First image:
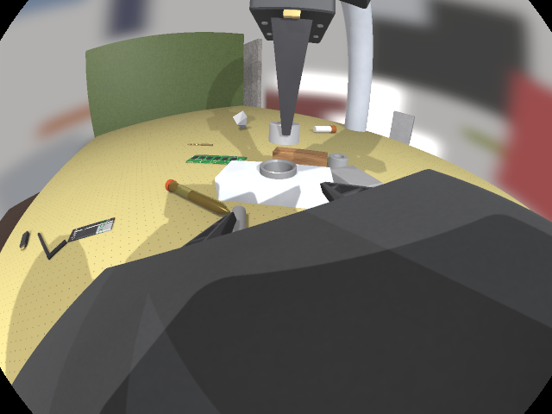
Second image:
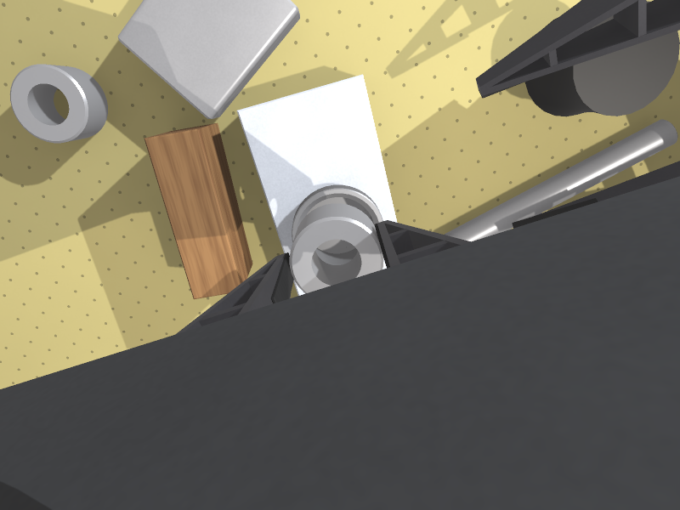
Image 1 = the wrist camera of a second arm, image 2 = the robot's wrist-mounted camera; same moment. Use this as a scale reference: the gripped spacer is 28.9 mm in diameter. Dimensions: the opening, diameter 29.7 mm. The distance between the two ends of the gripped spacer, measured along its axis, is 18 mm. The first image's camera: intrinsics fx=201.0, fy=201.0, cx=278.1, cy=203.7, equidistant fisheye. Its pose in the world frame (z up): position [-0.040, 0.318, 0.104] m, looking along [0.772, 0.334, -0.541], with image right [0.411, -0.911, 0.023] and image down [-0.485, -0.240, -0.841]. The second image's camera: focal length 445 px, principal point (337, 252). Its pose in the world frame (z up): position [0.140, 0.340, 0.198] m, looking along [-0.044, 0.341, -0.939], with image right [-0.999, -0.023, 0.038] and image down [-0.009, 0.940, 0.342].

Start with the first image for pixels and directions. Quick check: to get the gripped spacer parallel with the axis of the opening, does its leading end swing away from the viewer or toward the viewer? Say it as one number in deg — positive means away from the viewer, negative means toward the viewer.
1.9
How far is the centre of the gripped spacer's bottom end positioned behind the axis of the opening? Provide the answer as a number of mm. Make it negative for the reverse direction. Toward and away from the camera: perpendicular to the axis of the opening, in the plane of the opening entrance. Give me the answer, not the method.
0
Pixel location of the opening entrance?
(278, 165)
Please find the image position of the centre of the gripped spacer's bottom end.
(283, 141)
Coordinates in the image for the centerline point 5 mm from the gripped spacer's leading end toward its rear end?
(284, 136)
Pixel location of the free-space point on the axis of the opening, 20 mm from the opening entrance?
(278, 146)
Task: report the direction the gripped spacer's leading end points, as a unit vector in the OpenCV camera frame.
[-0.05, 0.86, 0.51]
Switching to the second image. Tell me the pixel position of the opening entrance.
(338, 234)
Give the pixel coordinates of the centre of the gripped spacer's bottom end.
(336, 244)
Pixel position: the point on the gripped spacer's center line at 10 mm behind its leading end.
(336, 254)
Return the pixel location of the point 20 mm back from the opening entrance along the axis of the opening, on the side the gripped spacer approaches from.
(340, 251)
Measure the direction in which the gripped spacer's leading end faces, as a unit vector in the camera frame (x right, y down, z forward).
[0.00, -0.33, 0.94]
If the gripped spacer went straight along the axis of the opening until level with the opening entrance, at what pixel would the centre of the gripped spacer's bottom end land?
(334, 223)
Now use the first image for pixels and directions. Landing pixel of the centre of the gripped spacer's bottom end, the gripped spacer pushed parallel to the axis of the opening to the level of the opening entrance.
(283, 165)
